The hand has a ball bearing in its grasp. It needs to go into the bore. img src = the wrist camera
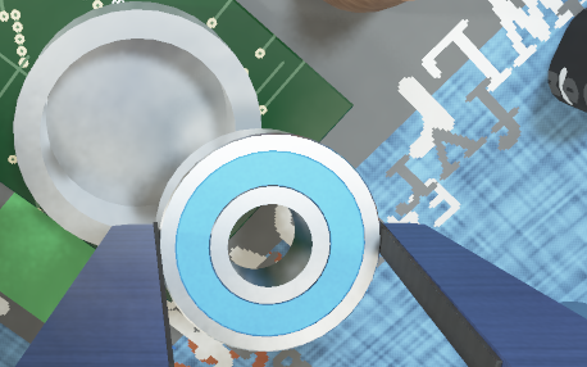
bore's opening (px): [137, 139]
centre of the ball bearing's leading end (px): [256, 231]
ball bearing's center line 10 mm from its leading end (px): [266, 242]
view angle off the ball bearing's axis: 15°
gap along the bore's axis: 14.8 mm
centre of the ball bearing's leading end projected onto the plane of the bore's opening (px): [243, 202]
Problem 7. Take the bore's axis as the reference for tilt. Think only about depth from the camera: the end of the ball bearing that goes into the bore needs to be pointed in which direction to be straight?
Toward the camera
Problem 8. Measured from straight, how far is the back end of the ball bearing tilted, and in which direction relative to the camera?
12°, toward the camera
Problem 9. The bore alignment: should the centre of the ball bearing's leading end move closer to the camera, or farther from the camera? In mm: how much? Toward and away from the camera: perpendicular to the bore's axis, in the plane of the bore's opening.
closer, 18.7 mm
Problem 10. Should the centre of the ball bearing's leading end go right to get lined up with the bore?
no
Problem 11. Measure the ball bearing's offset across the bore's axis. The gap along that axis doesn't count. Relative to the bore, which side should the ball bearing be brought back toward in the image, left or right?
Left
